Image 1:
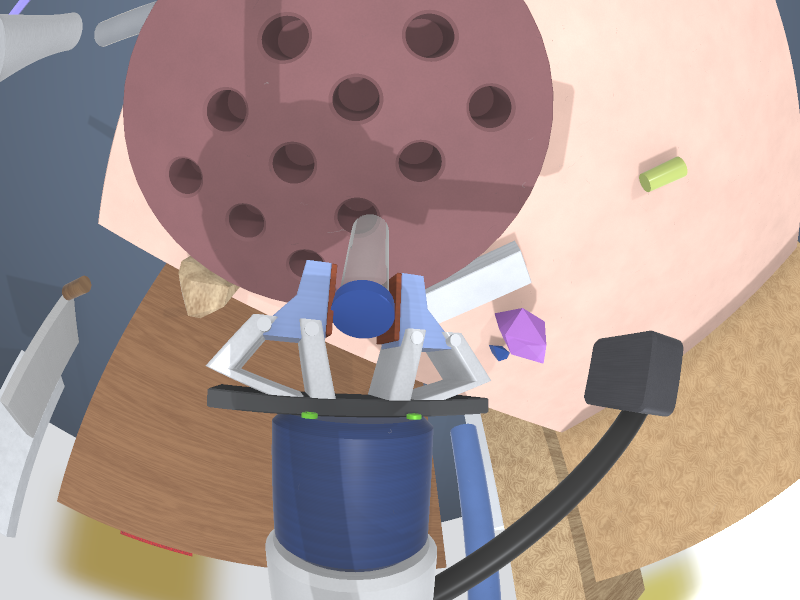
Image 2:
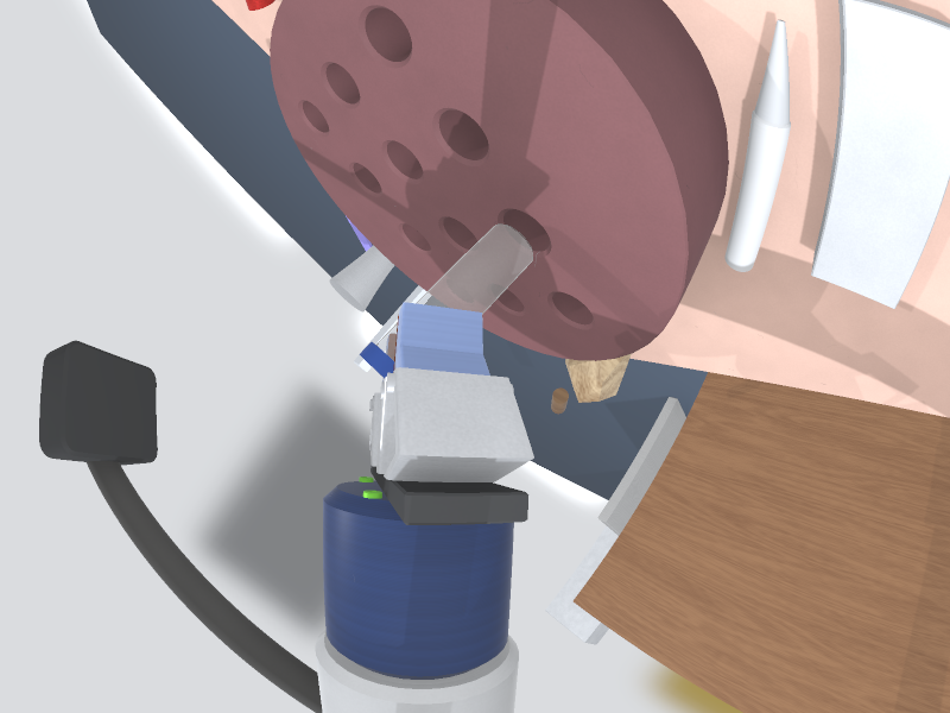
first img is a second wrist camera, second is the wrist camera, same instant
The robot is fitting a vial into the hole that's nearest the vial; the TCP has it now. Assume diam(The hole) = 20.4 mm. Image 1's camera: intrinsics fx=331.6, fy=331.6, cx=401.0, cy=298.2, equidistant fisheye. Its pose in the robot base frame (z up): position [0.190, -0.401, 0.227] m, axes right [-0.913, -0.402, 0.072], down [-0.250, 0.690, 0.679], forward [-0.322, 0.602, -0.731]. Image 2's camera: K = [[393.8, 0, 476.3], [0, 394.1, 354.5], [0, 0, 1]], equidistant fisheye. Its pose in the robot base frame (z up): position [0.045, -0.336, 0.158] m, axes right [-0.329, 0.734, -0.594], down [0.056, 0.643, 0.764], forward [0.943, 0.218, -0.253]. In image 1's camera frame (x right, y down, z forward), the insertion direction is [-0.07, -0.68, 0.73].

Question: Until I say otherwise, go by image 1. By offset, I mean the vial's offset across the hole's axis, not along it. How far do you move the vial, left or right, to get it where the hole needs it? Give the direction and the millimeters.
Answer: 6.8 mm left
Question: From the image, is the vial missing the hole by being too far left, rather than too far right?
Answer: No
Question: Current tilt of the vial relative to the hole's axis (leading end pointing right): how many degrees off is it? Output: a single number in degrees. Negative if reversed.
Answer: 3
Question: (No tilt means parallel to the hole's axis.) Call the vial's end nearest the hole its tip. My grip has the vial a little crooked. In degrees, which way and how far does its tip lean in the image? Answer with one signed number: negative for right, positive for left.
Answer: -3°
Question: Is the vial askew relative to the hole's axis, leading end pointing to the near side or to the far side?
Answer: Far side
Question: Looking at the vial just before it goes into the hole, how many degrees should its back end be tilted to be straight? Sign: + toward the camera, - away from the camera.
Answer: -4°
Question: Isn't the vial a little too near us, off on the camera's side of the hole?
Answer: No
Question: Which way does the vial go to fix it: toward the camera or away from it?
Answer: Toward the camera, 0.9 mm.
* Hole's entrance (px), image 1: (357, 218)
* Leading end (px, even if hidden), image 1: (370, 230)
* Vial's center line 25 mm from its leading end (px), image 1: (367, 256)
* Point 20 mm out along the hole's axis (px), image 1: (355, 239)
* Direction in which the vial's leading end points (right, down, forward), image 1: [-0.03, -0.62, 0.78]
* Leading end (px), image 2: (514, 242)
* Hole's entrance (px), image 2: (523, 233)
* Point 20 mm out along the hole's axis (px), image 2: (492, 270)
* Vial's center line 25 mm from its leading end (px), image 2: (465, 292)
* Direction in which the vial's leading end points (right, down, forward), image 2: [0.66, -0.73, 0.20]
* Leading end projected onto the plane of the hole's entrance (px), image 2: (529, 225)
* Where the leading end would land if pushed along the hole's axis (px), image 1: (370, 220)
